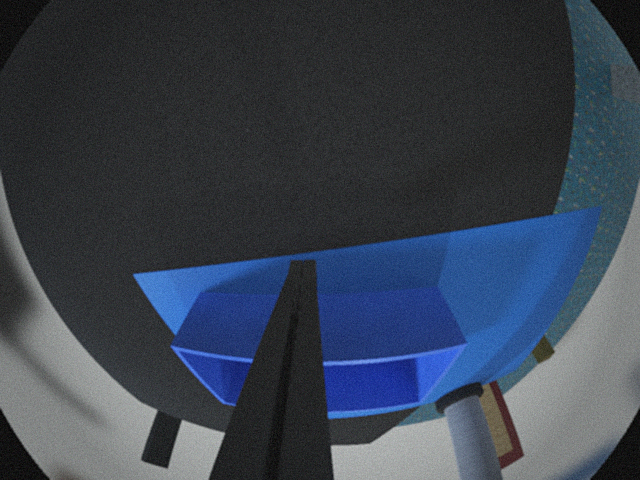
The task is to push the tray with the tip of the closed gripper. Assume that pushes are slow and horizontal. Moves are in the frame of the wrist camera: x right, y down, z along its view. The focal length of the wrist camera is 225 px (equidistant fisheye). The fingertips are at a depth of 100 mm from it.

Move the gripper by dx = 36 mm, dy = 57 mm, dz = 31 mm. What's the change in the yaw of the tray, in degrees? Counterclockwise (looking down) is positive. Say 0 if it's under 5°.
-19
